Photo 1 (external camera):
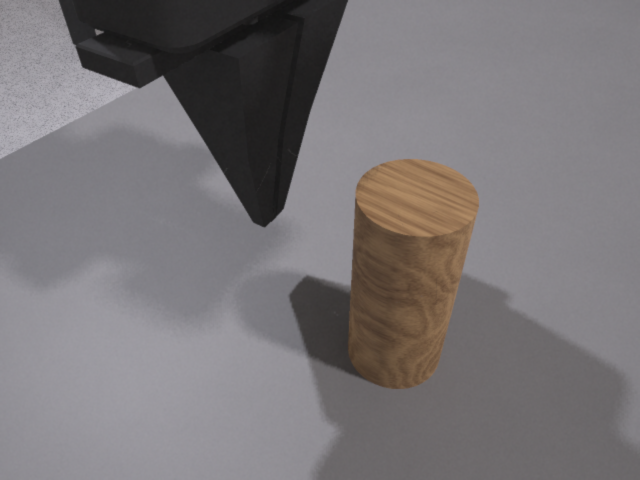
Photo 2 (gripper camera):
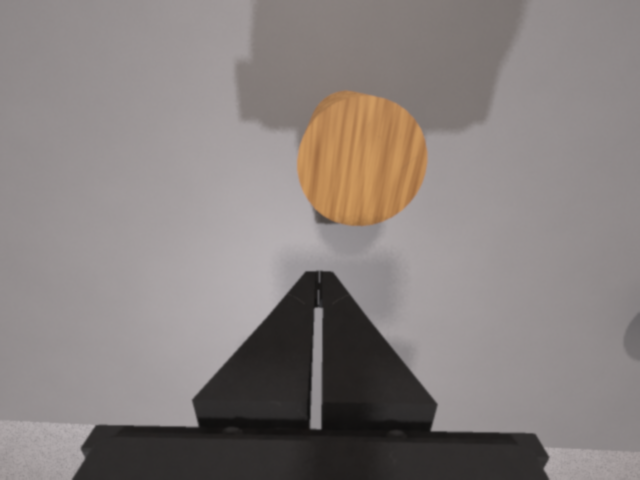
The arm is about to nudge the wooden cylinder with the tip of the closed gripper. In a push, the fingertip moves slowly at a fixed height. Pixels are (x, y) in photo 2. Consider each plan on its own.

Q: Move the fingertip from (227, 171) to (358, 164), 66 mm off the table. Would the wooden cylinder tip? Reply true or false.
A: true

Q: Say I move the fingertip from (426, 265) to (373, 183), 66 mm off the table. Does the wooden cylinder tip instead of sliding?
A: Yes.
